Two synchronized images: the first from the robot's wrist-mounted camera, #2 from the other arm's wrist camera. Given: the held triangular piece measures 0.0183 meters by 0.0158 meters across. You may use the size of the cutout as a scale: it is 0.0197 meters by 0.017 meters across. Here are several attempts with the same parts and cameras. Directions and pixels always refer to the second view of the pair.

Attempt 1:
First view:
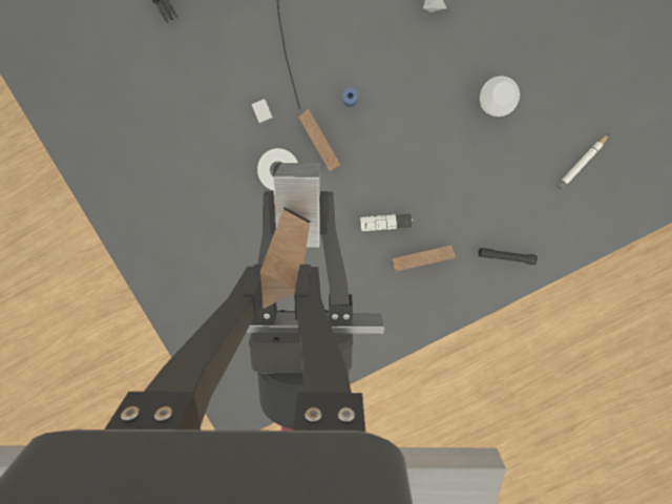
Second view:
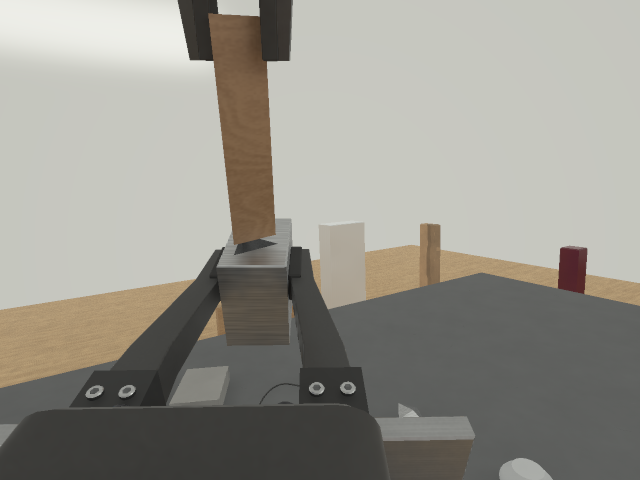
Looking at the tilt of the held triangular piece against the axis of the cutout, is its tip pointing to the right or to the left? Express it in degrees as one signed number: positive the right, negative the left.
0
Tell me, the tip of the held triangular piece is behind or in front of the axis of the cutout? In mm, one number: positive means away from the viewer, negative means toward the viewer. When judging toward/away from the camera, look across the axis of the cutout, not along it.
0
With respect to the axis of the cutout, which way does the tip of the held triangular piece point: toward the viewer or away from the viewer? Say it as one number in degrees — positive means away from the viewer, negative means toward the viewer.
0
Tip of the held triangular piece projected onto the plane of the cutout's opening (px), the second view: (251, 243)
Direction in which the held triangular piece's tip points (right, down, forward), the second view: [-0.01, 0.89, 0.46]
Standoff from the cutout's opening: 4 mm

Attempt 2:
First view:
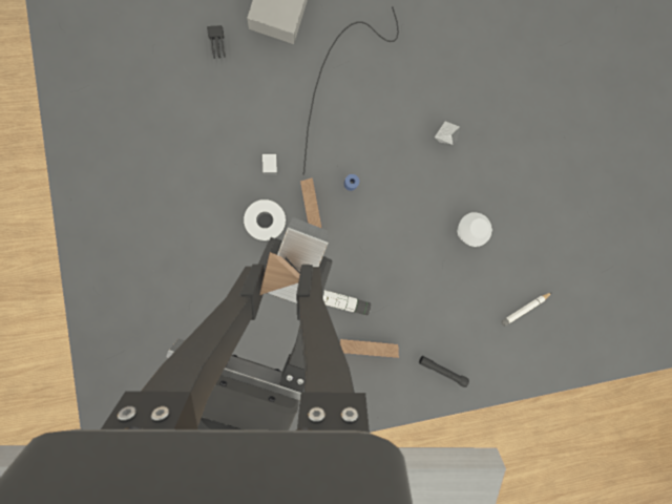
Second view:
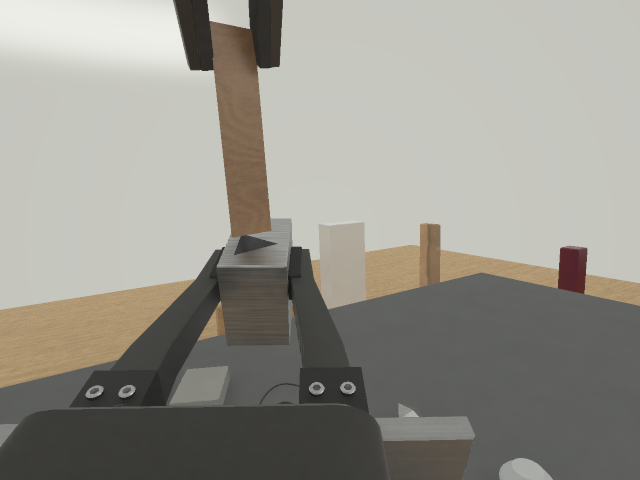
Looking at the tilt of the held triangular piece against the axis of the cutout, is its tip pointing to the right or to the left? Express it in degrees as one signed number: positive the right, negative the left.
0
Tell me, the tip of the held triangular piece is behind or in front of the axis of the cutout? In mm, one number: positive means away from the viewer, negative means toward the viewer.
1
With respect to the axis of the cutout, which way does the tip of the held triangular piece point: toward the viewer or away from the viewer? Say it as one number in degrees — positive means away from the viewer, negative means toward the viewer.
-17
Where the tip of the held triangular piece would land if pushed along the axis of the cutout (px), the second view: (247, 242)
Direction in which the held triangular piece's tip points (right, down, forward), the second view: [0.06, 0.98, 0.19]
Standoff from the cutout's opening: 5 mm

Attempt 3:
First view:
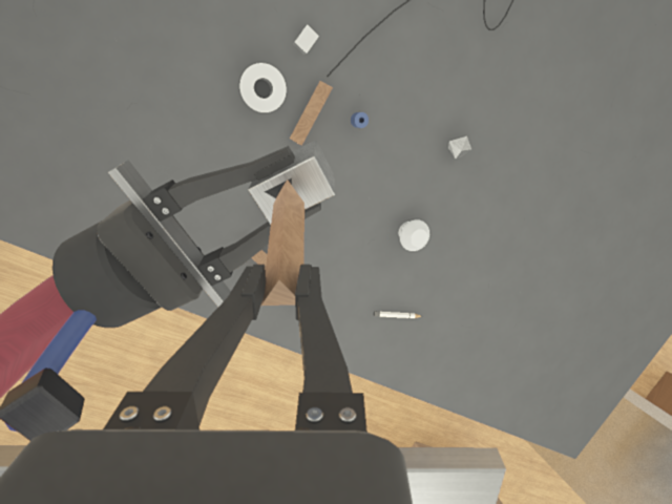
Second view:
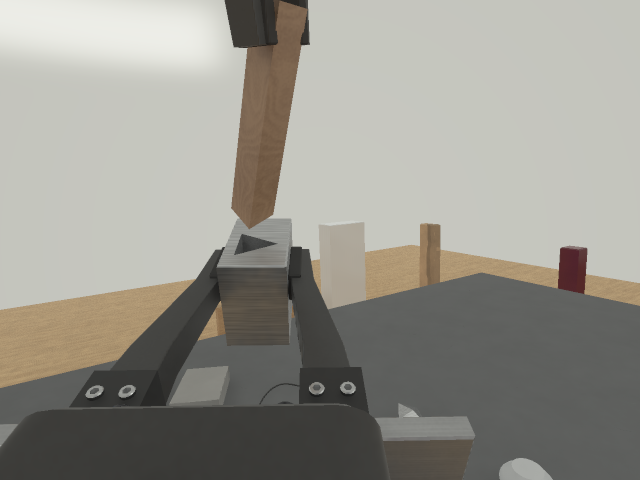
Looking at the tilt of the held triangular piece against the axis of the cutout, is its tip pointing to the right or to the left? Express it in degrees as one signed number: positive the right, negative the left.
-11
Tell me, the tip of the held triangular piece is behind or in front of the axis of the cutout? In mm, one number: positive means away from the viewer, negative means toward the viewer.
5
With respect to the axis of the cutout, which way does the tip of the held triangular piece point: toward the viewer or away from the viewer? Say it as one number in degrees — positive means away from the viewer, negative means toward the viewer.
5
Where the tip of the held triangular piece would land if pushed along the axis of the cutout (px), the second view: (253, 238)
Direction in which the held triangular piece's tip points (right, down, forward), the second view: [-0.21, 0.84, 0.49]
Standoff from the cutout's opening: 10 mm
